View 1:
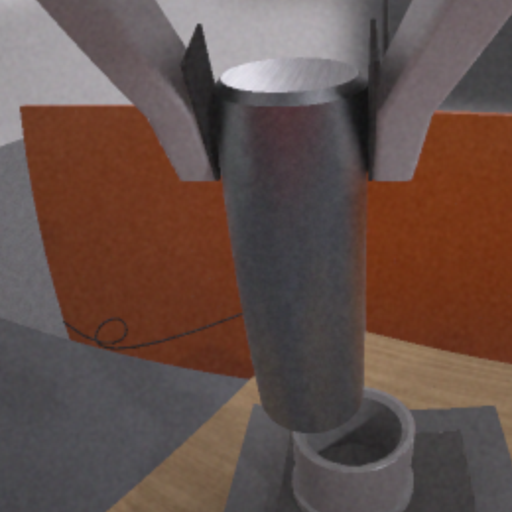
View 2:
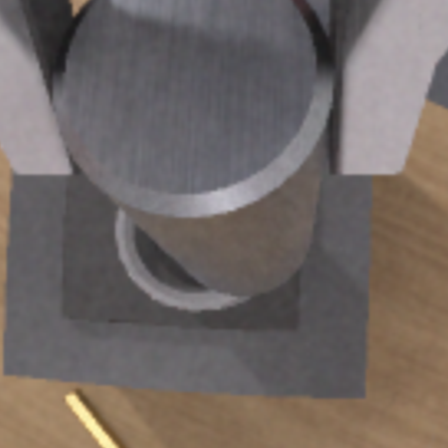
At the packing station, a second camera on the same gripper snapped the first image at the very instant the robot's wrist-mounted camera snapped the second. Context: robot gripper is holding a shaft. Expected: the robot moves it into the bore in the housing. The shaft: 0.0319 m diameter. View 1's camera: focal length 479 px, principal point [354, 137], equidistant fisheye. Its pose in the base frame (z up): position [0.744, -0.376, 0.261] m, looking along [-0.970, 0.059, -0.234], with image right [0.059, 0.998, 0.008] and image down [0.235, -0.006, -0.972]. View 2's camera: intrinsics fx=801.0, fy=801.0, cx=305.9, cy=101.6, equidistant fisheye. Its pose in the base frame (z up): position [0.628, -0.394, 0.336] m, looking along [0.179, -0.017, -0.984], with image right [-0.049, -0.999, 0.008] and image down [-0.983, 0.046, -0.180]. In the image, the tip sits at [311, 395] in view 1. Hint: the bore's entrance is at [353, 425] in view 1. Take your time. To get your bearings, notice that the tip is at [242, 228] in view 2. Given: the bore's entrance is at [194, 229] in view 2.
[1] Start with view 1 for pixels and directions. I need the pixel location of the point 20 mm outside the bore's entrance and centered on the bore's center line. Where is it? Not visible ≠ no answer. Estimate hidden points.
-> [353, 382]

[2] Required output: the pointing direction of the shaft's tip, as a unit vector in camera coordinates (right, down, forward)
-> [0.00, 0.93, 0.38]

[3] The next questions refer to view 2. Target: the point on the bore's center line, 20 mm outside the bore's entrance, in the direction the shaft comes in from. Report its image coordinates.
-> [183, 227]

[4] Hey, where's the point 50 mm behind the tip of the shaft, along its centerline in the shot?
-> [224, 177]

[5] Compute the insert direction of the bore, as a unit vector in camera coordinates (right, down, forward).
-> [-0.01, 0.18, 0.98]

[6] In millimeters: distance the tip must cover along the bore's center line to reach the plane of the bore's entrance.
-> 14.4 mm

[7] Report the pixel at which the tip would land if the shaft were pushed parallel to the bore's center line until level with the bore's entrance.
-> [246, 229]

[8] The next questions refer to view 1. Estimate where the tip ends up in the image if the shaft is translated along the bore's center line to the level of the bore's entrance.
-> [313, 425]

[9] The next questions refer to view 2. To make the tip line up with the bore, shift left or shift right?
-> Left

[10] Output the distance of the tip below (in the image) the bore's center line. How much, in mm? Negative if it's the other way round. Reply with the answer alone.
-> -0.2

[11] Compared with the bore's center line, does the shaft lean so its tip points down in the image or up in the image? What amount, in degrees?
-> Down, 9°

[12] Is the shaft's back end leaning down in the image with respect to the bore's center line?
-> No
